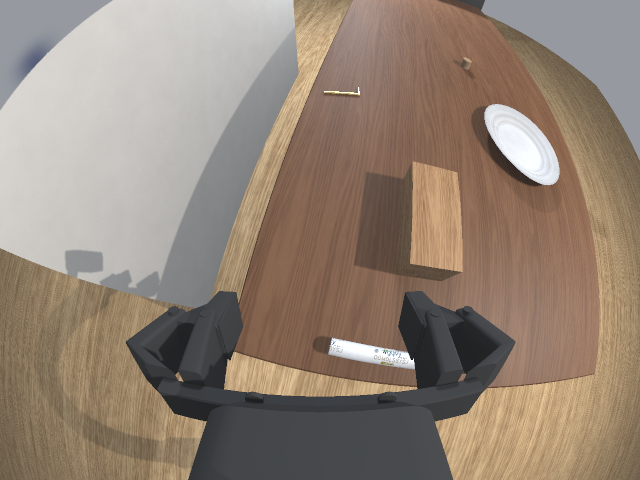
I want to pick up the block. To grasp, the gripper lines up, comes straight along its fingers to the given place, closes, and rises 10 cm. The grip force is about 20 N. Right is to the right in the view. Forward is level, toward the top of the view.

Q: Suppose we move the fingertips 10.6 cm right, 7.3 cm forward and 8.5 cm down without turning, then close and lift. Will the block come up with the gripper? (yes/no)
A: yes
